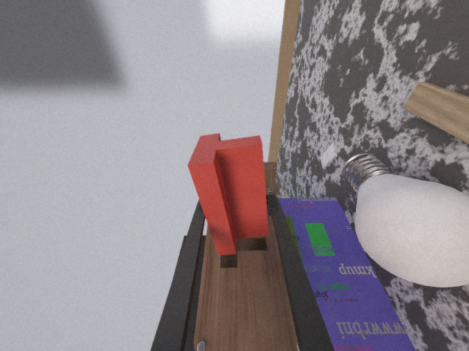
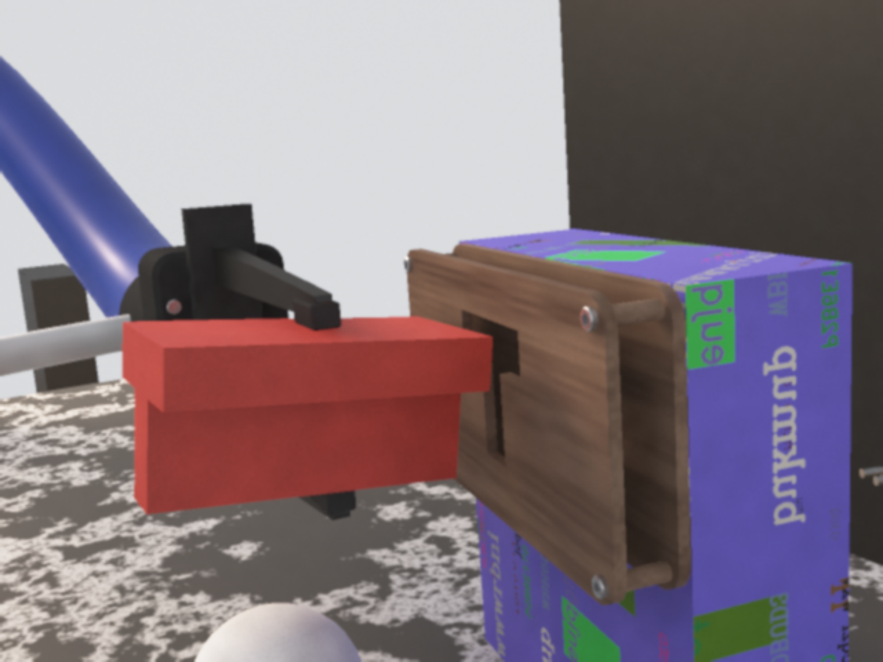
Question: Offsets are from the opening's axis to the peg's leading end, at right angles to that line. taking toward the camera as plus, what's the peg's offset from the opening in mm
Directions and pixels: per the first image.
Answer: -3.7 mm
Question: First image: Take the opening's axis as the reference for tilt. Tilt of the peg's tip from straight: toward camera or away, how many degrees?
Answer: Toward, 9.6°
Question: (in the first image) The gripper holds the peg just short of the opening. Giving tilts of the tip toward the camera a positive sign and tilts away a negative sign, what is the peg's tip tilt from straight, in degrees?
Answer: +9.6°
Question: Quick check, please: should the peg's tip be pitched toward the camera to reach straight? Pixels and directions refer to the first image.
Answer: No
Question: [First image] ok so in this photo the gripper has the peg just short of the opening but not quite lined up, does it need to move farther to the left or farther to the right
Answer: farther to the right
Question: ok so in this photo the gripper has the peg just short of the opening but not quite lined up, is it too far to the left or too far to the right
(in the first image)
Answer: too far to the left
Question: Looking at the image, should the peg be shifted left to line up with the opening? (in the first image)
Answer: No
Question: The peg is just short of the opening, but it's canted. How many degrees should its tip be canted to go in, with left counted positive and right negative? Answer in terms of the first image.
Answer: +8.3°
